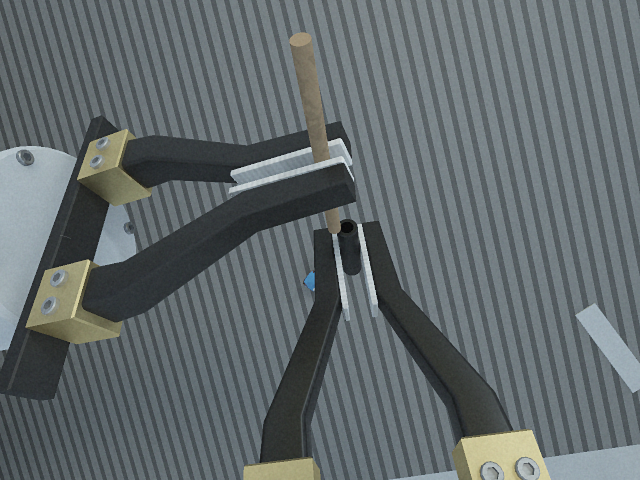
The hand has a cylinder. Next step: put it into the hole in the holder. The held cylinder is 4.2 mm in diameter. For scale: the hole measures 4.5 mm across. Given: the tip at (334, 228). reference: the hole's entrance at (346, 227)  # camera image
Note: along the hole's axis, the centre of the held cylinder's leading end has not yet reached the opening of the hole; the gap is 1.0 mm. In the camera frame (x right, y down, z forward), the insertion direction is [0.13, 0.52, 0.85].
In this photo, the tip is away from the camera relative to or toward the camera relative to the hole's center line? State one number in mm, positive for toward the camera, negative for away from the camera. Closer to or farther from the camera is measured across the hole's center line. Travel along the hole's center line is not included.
0.2

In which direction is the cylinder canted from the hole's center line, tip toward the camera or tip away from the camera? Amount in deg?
0°
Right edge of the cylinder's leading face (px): (340, 227)
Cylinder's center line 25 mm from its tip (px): (325, 180)
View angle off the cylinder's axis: 33°
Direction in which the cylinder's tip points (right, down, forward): [0.13, 0.52, 0.85]
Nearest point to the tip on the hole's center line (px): (346, 225)
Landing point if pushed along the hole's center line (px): (334, 229)
